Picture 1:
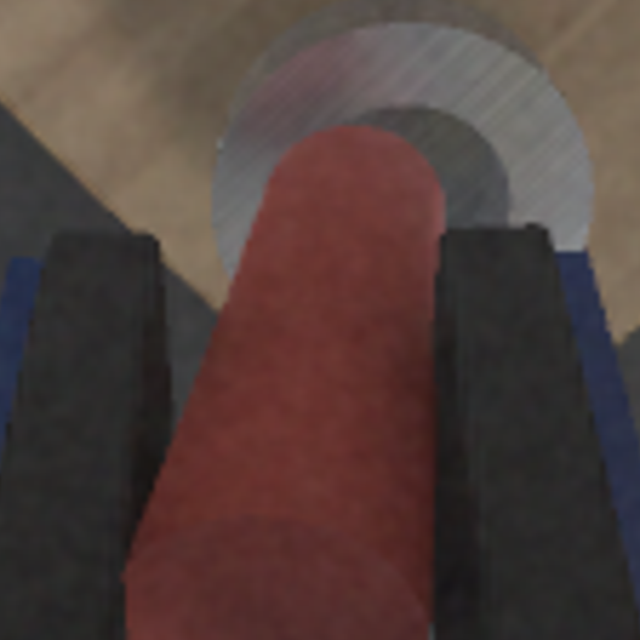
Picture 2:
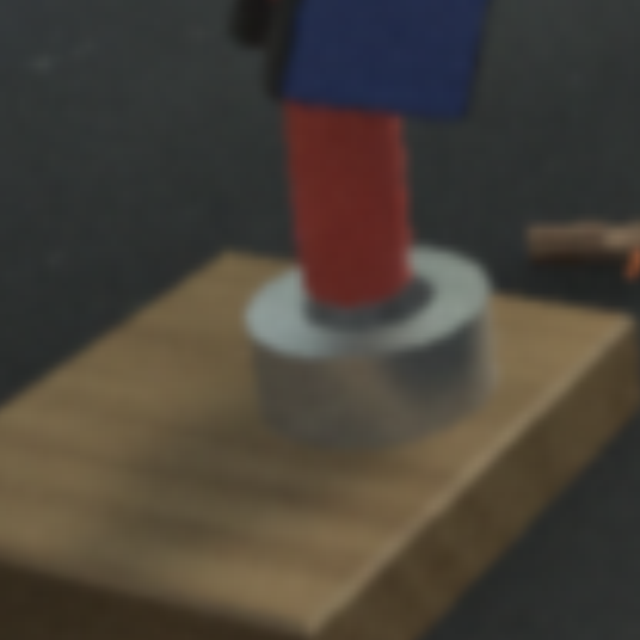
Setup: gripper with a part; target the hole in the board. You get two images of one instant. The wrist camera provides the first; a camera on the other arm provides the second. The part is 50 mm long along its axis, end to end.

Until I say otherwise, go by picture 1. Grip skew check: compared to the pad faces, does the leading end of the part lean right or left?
Right
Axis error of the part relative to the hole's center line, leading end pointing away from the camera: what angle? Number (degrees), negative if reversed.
-1
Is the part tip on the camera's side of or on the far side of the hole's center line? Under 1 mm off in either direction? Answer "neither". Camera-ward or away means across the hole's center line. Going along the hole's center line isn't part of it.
Camera's side
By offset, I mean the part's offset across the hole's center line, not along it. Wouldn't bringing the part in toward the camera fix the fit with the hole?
No
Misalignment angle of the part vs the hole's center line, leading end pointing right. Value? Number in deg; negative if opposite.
5
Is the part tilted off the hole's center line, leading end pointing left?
No
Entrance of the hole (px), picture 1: (403, 205)
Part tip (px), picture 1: (353, 208)
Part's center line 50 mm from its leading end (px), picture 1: (267, 637)
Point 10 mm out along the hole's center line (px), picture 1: (411, 254)
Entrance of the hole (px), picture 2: (368, 300)
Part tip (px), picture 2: (356, 278)
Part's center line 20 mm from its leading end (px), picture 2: (343, 121)
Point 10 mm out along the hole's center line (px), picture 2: (358, 222)
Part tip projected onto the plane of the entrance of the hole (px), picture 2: (361, 316)
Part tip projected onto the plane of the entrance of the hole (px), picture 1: (351, 186)
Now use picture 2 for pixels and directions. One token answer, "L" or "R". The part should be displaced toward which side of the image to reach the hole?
R
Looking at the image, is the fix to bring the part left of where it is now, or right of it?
The fix is to bring it right.
